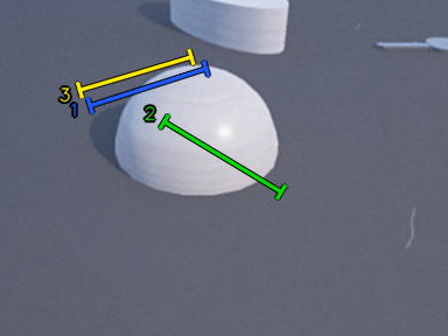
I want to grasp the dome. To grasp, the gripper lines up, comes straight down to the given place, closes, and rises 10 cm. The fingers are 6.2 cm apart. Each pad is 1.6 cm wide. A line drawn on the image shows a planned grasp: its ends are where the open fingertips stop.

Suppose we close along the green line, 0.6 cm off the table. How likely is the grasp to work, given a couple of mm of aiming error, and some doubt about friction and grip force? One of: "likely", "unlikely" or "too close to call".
unlikely
